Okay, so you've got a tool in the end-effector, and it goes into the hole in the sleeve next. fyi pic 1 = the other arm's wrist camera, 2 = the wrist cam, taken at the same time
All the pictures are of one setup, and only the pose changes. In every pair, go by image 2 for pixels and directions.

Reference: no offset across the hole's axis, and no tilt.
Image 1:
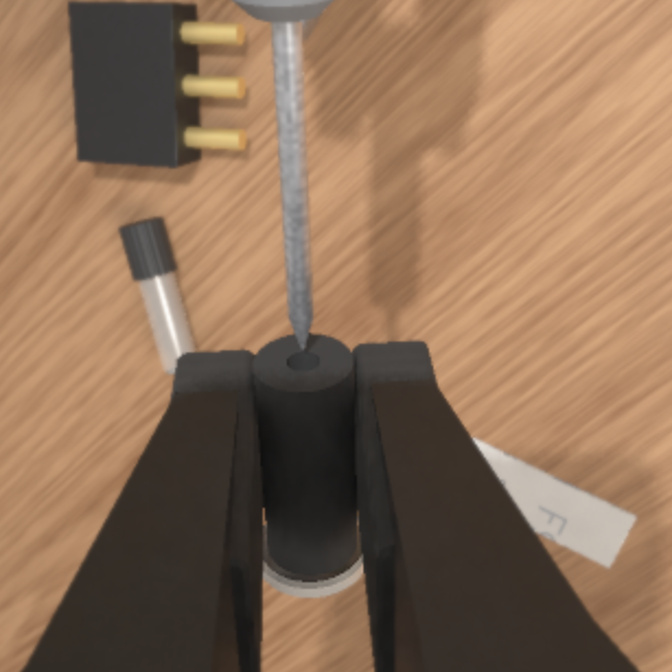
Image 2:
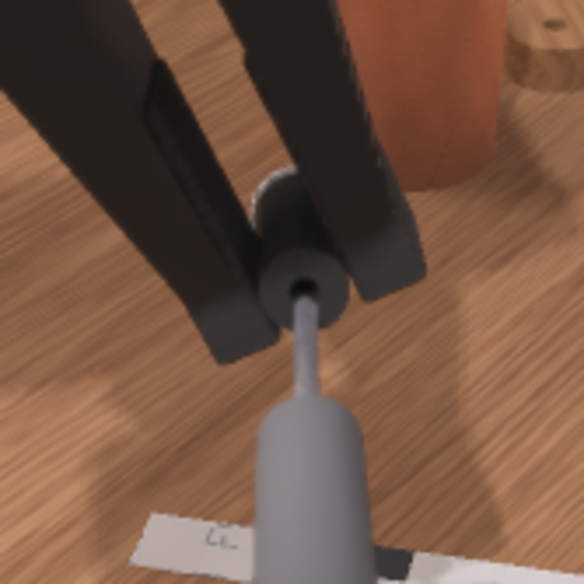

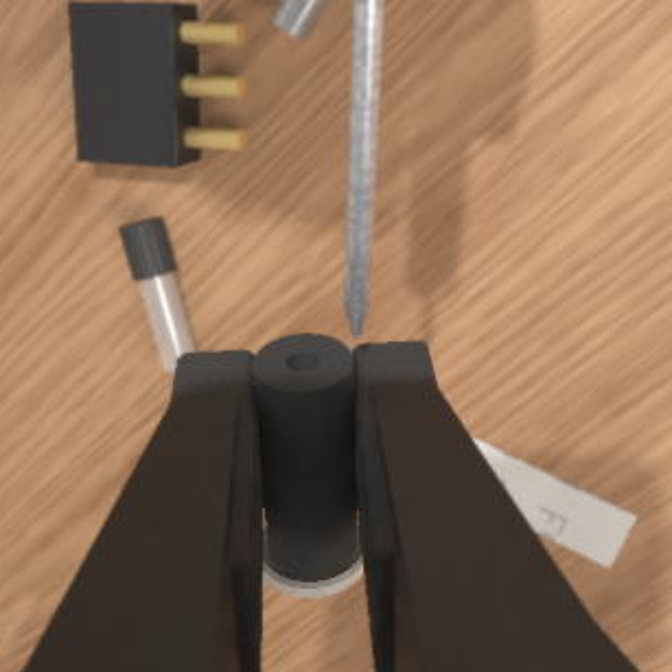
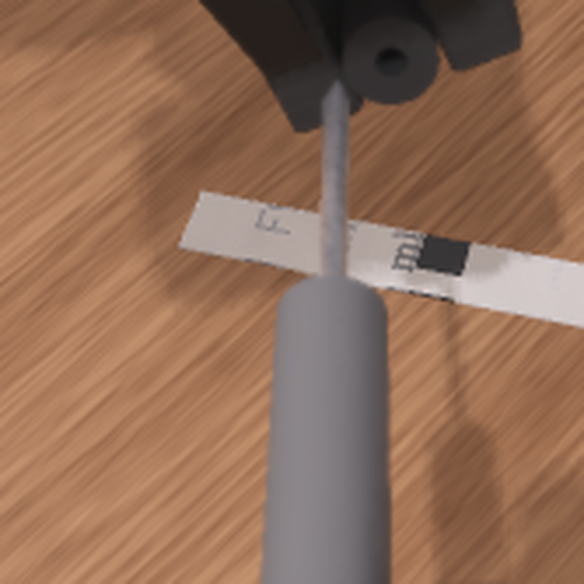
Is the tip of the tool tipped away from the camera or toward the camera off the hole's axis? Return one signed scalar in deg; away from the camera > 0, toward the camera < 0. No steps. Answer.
-4

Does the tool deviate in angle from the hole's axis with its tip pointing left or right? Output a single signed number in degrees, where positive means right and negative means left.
2

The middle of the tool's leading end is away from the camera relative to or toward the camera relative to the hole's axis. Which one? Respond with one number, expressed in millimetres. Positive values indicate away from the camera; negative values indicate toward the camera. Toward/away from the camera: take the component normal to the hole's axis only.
0

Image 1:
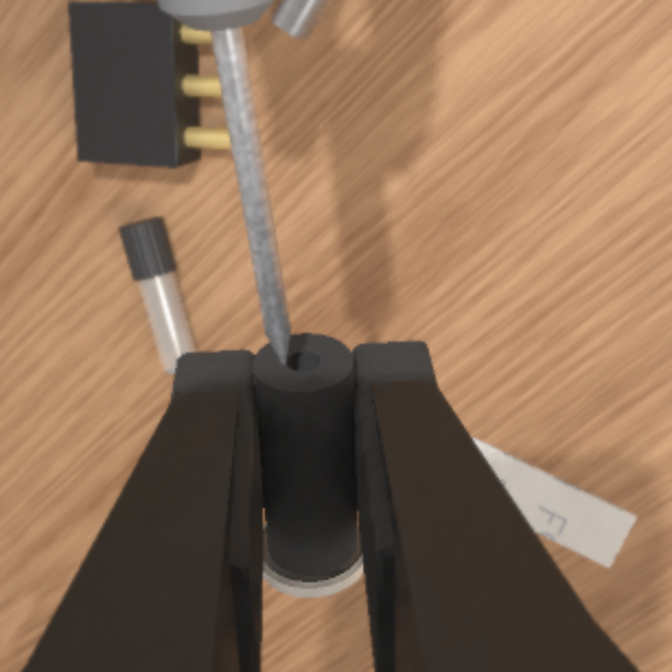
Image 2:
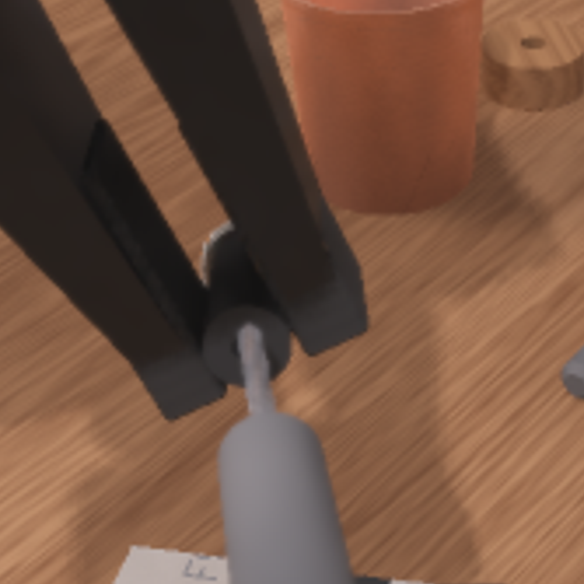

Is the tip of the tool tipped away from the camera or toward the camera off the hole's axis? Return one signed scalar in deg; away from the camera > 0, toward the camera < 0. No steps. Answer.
3

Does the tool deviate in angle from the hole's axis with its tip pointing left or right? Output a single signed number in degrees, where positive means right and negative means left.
-4

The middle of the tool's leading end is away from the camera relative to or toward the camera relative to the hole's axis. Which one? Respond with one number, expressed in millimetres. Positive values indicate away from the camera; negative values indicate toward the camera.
-4

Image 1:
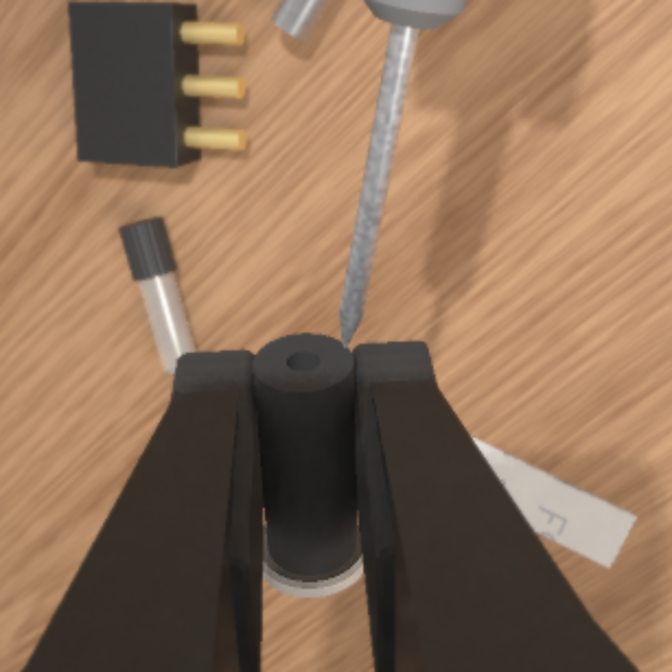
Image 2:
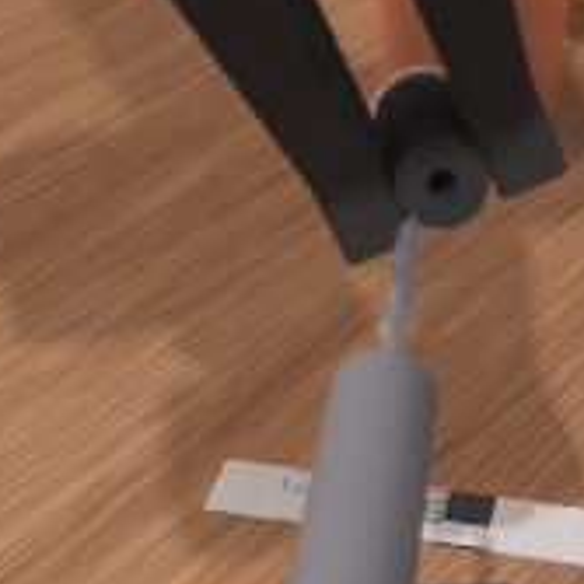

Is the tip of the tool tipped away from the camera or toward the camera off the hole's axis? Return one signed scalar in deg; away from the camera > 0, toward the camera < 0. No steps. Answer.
-5

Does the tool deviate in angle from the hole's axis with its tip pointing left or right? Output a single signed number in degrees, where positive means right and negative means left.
10

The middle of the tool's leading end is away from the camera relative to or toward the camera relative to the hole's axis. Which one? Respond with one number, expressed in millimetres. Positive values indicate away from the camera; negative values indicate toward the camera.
3

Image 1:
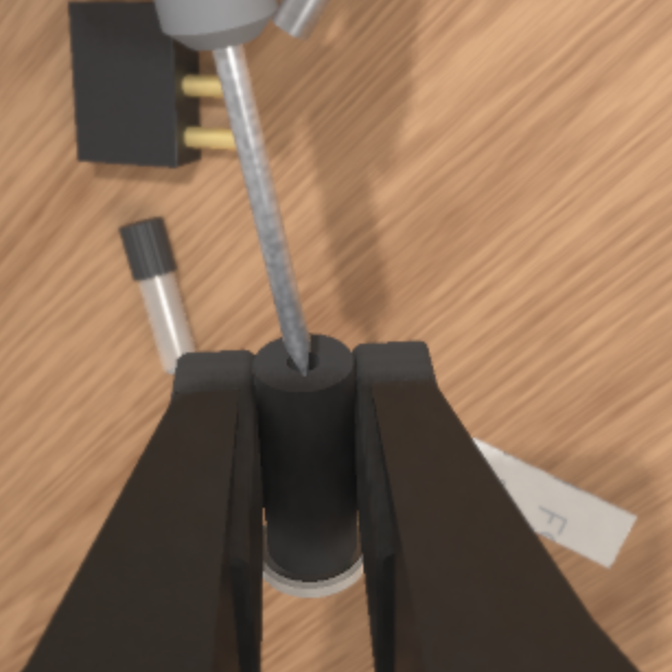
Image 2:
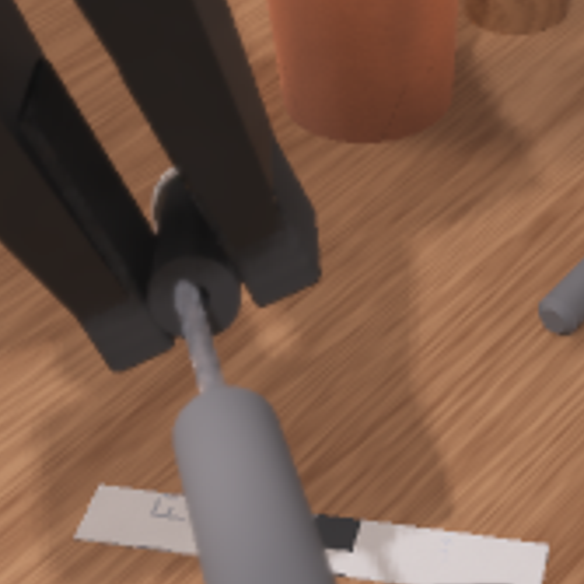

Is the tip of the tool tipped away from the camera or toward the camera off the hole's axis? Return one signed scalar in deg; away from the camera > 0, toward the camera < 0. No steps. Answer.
2

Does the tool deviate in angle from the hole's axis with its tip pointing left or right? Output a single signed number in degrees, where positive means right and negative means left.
-9

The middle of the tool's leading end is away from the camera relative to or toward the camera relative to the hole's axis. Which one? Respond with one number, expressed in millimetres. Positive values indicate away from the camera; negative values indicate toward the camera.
-2

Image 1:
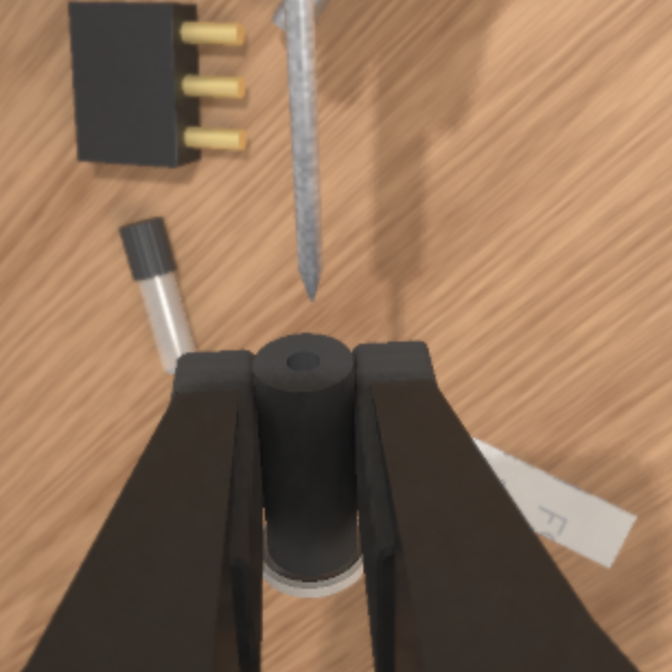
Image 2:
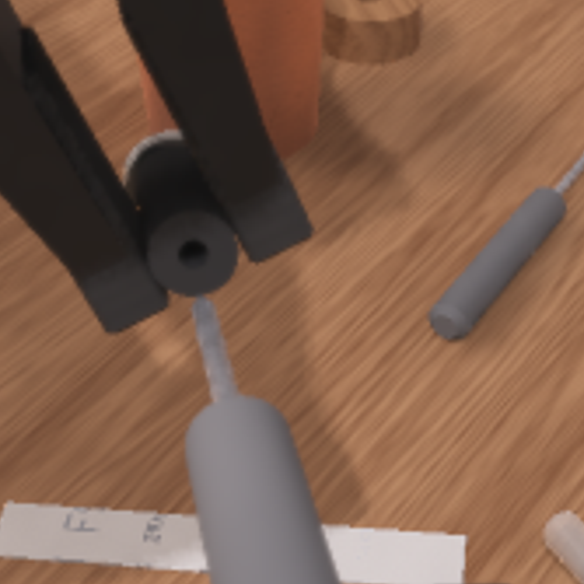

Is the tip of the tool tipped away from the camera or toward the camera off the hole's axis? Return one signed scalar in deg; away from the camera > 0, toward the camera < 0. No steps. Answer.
0

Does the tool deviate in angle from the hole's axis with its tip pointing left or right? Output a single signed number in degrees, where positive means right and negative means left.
0

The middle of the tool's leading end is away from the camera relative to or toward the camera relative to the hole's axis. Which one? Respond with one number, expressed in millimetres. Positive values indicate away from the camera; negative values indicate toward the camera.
3
